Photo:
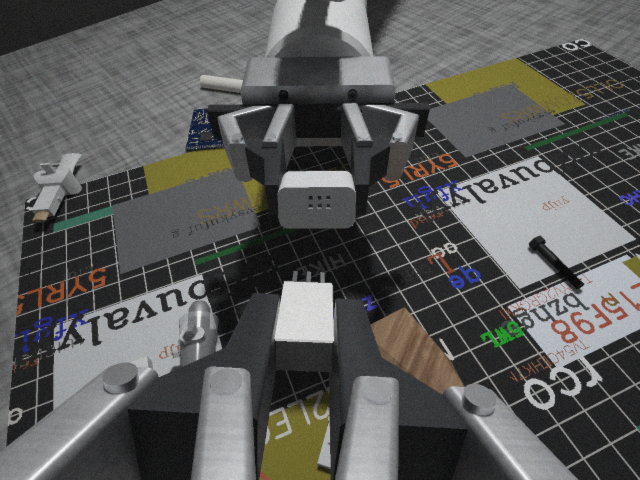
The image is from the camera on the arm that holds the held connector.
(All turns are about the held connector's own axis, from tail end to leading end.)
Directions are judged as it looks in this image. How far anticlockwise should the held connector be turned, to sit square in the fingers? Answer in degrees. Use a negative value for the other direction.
-2

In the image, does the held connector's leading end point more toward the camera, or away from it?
away
